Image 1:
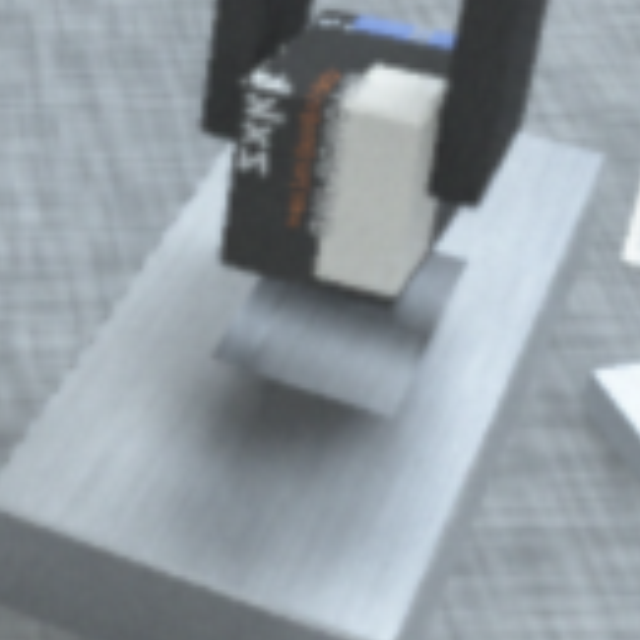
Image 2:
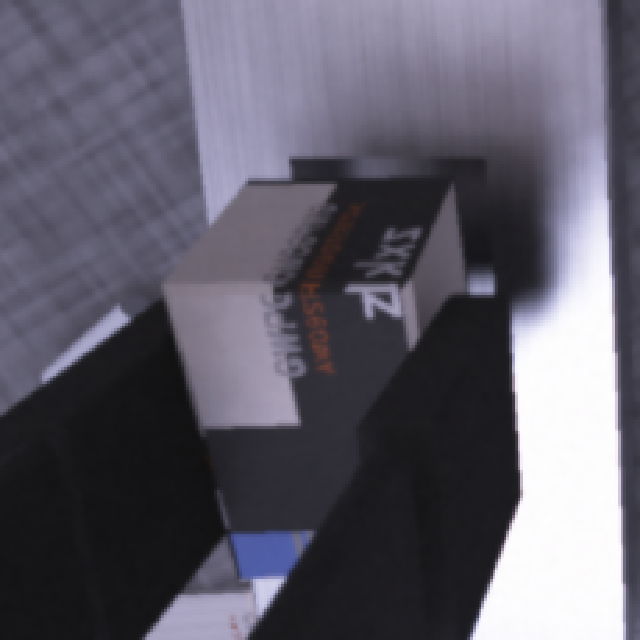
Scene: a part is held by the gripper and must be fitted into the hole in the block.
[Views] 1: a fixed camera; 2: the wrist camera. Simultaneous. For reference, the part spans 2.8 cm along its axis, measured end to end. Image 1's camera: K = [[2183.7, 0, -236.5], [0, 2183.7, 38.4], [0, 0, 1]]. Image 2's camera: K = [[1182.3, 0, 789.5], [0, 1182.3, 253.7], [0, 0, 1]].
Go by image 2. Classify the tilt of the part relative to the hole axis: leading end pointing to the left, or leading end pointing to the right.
left

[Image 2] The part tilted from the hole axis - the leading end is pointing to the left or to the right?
left

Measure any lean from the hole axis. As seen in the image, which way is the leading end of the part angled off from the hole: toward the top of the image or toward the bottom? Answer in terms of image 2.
top

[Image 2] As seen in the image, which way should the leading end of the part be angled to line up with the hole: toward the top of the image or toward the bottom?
bottom

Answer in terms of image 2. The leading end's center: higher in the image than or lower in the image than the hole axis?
higher

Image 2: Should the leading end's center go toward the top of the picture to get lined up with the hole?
no

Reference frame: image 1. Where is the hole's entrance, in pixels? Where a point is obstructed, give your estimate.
x=343, y=307

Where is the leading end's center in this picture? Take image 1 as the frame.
x=342, y=241

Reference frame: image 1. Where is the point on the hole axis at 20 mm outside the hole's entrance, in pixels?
x=360, y=197

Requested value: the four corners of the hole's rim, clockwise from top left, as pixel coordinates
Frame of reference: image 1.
x=300, y=211, x=469, y=260, x=392, y=417, x=210, y=357

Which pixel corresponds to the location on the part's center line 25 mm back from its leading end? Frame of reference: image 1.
x=366, y=79

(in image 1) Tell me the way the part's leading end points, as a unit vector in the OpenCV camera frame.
[-0.05, 0.94, 0.34]

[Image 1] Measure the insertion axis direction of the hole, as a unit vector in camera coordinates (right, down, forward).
[0.02, 0.85, 0.52]

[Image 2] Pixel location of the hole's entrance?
x=399, y=300

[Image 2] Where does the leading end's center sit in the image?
x=377, y=313

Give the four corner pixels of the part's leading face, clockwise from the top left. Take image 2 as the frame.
x=260, y=183, x=449, y=180, x=480, y=428, x=311, y=433

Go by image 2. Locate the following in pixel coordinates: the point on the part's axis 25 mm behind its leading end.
x=324, y=426

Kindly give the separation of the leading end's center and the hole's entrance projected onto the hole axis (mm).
13.4 mm

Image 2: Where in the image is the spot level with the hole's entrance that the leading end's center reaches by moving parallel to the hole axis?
x=406, y=283

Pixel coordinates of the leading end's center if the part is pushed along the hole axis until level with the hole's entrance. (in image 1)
x=331, y=314

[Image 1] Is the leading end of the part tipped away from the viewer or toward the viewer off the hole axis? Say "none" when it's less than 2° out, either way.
toward

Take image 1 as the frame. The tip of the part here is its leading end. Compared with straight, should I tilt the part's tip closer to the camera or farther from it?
Farther from the camera.
